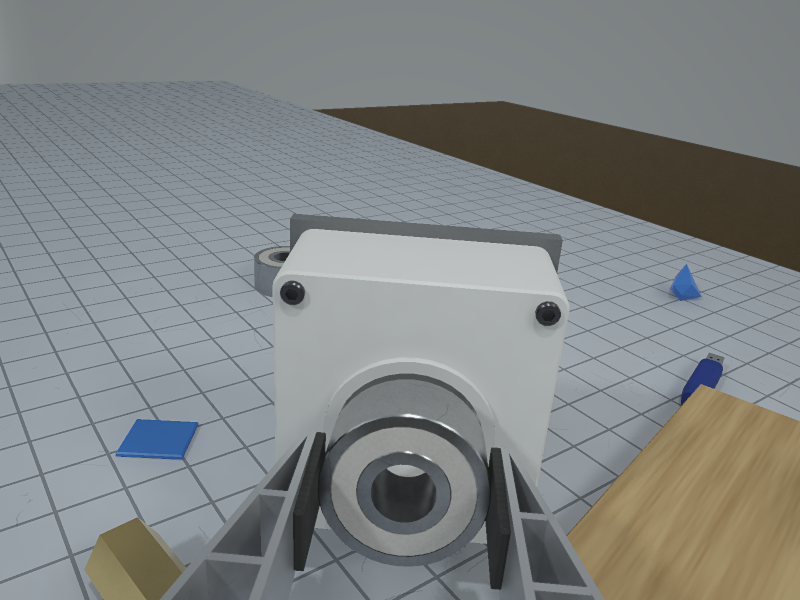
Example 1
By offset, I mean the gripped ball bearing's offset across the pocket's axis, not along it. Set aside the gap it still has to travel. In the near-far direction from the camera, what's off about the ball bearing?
It's too near the camera.
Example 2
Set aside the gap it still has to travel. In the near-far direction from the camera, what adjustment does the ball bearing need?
Move it farther from the camera.
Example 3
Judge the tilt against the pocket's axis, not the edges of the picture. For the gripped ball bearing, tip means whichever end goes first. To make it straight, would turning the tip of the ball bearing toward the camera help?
Yes
